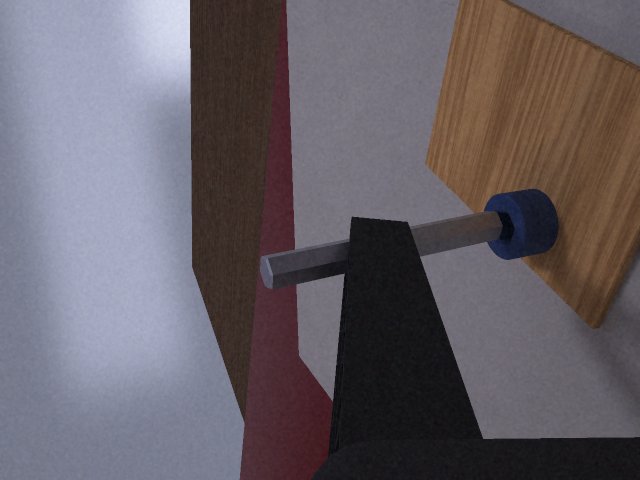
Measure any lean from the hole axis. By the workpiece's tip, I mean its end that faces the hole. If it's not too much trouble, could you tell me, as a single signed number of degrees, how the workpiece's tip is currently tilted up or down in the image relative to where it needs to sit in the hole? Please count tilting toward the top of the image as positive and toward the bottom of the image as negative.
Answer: +2°

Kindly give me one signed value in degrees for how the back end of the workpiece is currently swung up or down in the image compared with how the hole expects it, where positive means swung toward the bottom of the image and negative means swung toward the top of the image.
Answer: +2°

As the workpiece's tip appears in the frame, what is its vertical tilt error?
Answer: Tip tilted up

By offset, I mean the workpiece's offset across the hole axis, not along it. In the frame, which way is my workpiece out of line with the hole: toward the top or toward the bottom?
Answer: top

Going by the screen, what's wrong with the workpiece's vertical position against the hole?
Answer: It's high

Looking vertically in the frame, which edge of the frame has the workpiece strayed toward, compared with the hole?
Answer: The top edge

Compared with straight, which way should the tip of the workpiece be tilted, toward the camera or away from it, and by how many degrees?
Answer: Toward the camera, 2°
